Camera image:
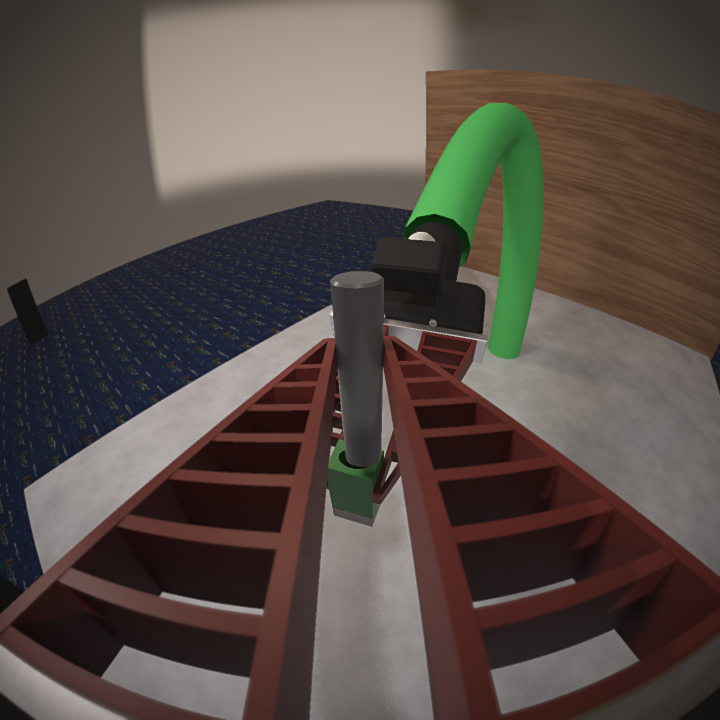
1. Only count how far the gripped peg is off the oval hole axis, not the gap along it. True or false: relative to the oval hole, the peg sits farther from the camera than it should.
False

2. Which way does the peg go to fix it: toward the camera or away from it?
Away from the camera, 4.8 mm.

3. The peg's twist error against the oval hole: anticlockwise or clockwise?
The twist error is anticlockwise.

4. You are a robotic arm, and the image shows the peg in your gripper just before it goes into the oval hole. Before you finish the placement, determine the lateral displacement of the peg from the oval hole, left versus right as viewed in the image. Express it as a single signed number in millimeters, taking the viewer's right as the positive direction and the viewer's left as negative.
+3.8 mm

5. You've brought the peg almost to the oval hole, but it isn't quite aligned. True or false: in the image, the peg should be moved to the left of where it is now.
True

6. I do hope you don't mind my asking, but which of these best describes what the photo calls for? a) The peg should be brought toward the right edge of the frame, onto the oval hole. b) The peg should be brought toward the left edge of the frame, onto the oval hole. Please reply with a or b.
b
